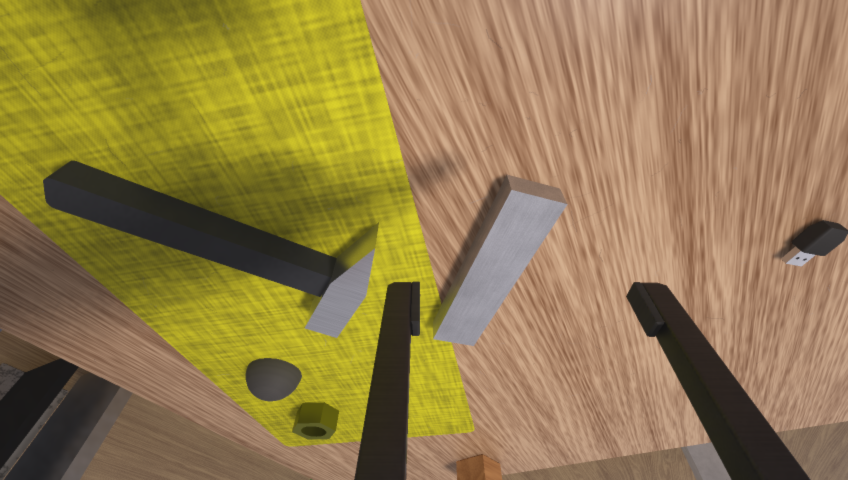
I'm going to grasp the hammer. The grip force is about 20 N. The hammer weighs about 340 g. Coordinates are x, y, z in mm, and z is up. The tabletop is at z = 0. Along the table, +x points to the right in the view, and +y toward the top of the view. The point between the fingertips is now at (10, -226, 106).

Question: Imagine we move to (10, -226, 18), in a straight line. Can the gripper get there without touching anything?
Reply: Yes.

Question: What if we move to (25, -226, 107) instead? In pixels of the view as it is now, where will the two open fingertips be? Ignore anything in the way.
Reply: (473, 291) and (683, 292)

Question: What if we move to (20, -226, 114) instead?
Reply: (458, 309) and (679, 310)

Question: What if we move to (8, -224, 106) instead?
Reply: (410, 283) and (621, 284)

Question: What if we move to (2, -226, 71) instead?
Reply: (396, 212) and (563, 212)

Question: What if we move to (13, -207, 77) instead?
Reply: (429, 174) and (620, 175)

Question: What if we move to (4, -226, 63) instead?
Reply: (404, 199) and (564, 199)
